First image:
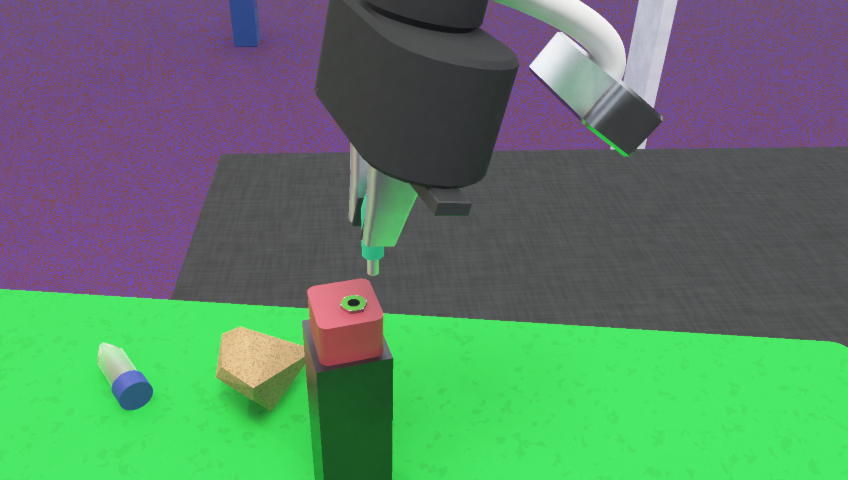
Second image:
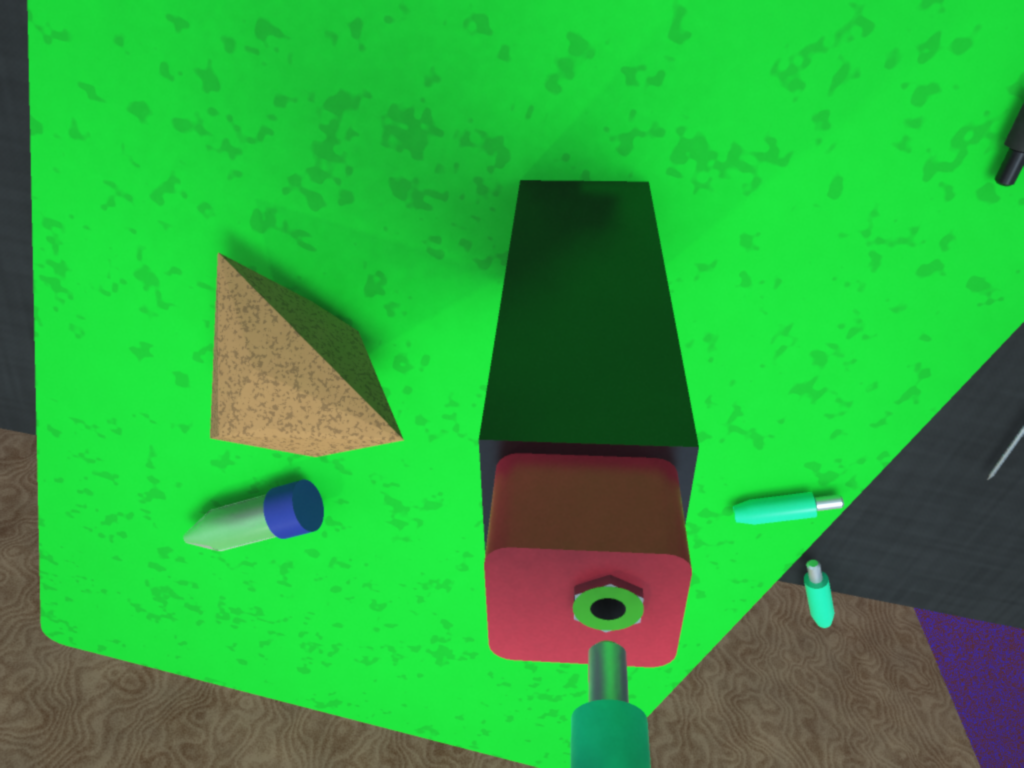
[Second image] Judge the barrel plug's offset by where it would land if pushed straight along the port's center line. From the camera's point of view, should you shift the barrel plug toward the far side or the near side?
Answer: The far side
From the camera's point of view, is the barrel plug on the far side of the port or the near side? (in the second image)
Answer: The near side
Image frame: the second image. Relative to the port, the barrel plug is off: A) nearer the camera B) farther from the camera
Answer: A
